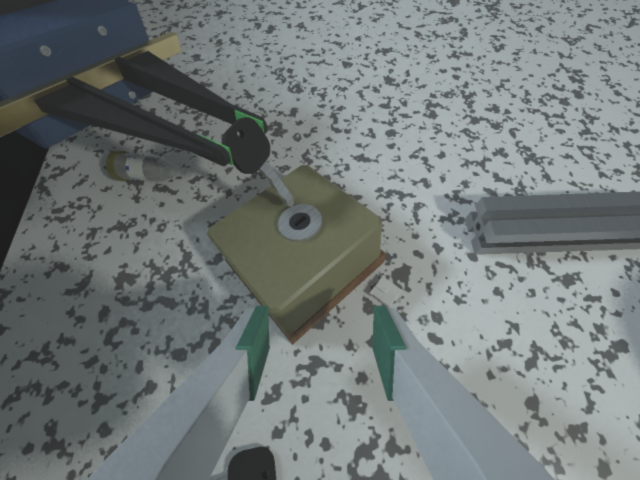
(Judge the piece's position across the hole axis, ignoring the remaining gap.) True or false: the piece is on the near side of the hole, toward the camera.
False
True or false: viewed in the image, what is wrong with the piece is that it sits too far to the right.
False
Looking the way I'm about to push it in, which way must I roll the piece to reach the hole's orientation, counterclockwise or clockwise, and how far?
Clockwise, 21°.
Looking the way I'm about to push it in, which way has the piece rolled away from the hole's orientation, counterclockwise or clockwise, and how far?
Counterclockwise, 21°.
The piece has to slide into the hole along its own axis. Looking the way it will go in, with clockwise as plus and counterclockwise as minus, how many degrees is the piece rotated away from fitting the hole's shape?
-21°
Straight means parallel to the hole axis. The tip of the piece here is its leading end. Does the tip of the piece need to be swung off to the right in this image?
No.
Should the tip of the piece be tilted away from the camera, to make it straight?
Yes
